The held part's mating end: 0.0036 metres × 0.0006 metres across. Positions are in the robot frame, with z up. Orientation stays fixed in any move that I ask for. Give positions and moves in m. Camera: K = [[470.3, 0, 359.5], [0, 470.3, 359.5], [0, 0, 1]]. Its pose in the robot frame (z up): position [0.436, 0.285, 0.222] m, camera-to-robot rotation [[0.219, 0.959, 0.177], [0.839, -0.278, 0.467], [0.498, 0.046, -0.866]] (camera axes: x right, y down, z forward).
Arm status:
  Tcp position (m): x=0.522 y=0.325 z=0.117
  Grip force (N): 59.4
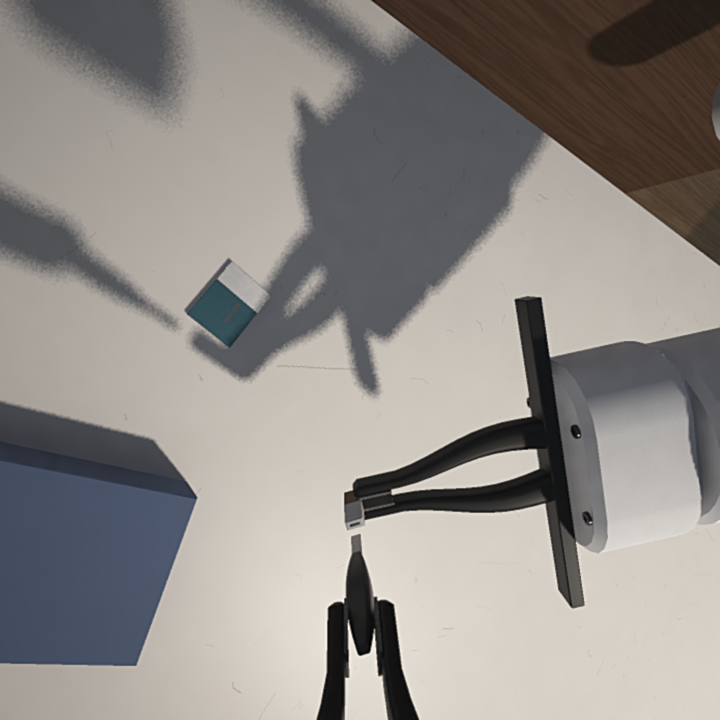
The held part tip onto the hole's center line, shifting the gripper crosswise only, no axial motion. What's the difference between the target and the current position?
x=0.000 y=0.000 z=0.000

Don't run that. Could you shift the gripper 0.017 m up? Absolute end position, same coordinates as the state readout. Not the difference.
x=0.522 y=0.325 z=0.134
